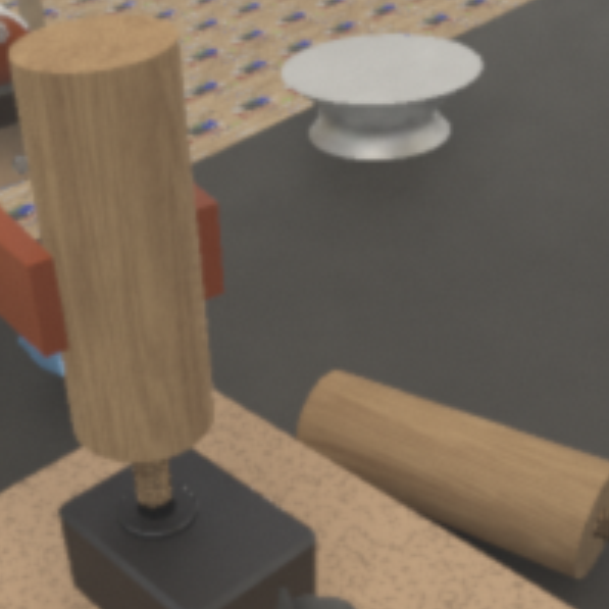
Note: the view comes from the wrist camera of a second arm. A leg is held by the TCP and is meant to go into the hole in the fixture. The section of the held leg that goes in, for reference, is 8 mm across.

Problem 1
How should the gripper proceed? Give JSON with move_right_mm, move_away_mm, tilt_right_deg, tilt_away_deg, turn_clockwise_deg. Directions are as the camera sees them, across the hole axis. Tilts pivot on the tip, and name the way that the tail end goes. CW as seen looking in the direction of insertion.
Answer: {"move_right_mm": 0.2, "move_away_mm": -2.6, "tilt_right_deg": 0, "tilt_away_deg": 0, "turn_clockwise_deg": 0}
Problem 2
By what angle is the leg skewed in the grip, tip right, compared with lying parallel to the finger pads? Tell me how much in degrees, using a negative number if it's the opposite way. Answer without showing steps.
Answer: 0
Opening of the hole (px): x=156, y=506
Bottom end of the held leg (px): x=154, y=495
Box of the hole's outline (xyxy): [136, 492, 176, 519]
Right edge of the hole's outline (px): x=176, y=503
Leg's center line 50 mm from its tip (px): x=128, y=302
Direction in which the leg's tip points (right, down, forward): [0.10, 0.81, 0.58]
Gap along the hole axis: 1.0 mm
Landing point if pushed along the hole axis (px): x=154, y=498
